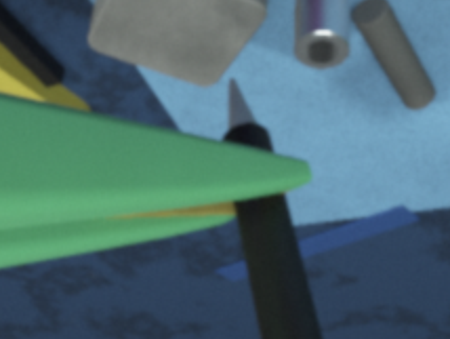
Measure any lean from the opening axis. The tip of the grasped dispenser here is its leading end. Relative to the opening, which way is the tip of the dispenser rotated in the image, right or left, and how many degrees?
Left, 12 degrees
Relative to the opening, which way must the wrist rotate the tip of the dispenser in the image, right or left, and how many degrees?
Right, 12 degrees
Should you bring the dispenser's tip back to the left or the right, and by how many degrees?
The right, 12°
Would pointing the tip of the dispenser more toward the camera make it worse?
No
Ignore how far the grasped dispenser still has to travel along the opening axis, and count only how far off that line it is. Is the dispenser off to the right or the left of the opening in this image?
The left
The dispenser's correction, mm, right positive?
22.4 mm
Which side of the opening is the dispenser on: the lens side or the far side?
the far side
